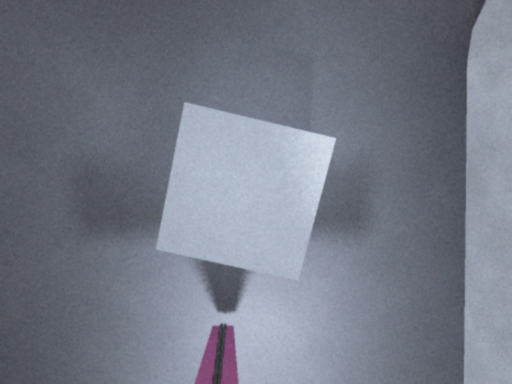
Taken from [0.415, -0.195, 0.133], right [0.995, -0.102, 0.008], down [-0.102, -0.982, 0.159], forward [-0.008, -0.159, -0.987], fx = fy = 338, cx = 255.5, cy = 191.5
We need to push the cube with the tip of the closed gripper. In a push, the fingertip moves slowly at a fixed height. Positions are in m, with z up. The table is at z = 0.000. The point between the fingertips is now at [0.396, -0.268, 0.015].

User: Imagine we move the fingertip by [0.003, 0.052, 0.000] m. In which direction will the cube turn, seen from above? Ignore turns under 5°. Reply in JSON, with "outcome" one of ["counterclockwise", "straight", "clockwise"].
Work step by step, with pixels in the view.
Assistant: The push goes from [224, 337] to [216, 203].
In the view, it goes mostly up.
The center of mass is at [245, 184].
The push's line passes left of the center of mass.
Pushing up, left of the center of mass, turns it clockwise.
Answer: {"outcome": "clockwise"}

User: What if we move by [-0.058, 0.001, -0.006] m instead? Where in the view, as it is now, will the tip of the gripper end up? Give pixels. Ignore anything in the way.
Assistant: [79, 341]
